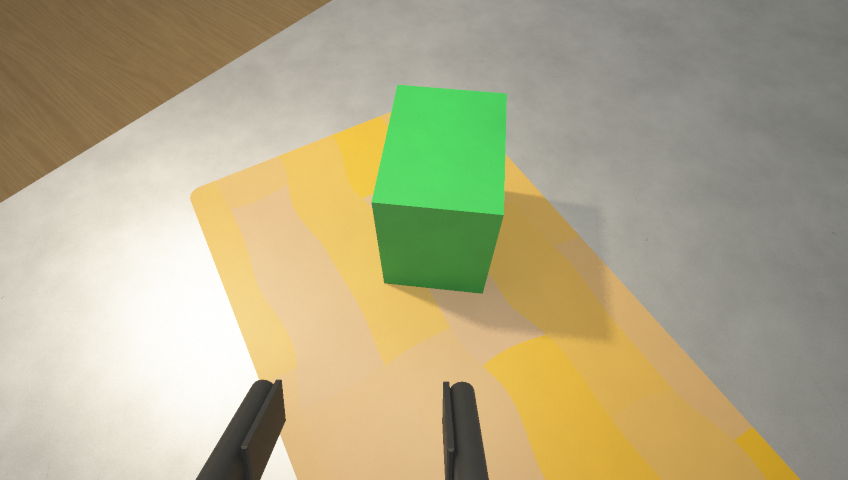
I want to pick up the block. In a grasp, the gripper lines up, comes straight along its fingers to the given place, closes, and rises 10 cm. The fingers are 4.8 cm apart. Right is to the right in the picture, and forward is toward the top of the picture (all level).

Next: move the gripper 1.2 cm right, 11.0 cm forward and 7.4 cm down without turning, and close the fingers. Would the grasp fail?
Yes

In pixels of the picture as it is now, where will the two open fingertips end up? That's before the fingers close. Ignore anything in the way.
(370, 230) and (454, 230)

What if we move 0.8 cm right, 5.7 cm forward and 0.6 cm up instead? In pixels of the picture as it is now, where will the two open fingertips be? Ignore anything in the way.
(329, 231) and (463, 233)
